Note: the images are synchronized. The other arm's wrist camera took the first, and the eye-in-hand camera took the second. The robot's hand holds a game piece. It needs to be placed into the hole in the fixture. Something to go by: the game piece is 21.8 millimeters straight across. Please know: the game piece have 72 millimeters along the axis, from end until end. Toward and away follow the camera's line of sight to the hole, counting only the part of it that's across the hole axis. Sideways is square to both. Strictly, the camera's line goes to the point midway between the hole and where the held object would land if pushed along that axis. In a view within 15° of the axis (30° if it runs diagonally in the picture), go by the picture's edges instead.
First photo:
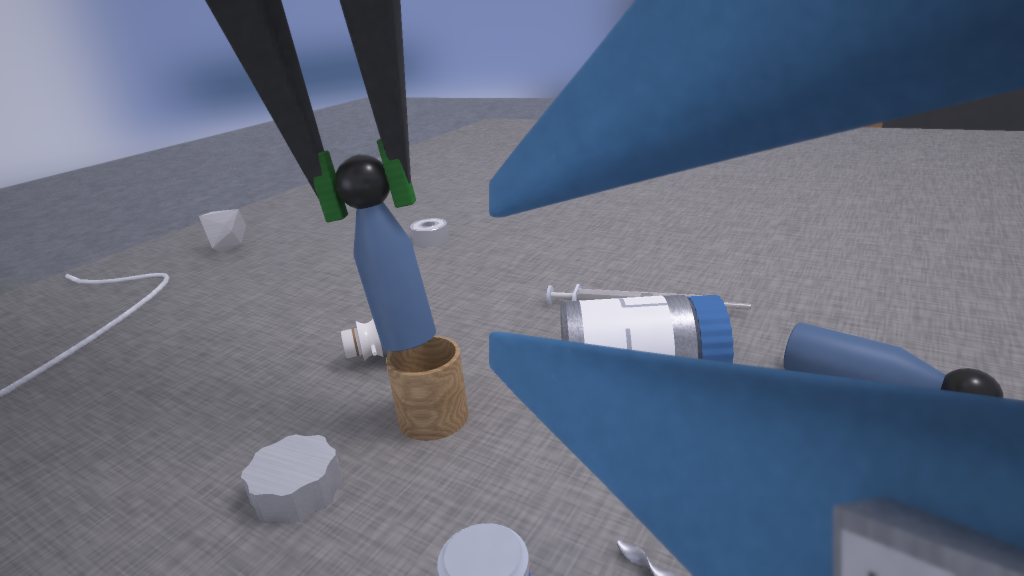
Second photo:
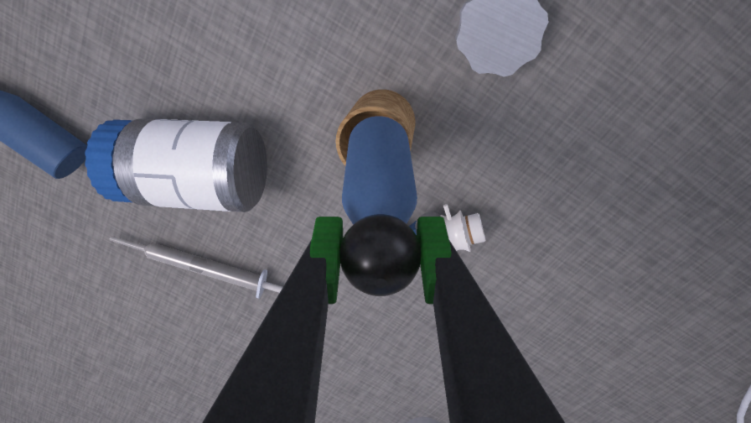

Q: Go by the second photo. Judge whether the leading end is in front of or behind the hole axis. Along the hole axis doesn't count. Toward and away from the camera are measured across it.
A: in front
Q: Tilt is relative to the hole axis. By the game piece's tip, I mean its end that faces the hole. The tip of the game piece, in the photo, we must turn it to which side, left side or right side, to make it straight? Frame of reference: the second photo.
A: right
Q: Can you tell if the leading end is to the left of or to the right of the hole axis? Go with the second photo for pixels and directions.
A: right
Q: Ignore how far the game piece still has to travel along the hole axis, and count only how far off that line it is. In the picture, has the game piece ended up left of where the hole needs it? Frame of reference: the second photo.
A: No
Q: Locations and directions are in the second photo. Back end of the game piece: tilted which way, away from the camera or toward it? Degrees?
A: Away from the camera, 2.9°
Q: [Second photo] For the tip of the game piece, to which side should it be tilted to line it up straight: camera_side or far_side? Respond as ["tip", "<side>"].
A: ["tip", "far_side"]
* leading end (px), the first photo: [409, 339]
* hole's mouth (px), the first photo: [422, 353]
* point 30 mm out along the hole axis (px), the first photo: [411, 286]
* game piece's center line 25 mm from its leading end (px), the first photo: [391, 279]
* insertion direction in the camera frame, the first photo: [0.09, 0.90, 0.44]
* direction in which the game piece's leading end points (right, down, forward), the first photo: [0.21, 0.92, 0.32]
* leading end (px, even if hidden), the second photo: [378, 144]
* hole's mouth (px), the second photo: [372, 145]
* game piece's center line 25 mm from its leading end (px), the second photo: [379, 178]
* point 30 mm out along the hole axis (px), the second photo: [359, 174]
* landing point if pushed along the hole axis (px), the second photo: [381, 136]
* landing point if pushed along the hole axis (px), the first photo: [412, 359]
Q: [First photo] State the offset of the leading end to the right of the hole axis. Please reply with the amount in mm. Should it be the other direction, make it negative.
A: -4.2
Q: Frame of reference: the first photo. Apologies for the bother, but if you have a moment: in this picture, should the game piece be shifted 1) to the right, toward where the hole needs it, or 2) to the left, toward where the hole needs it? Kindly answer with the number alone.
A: 1
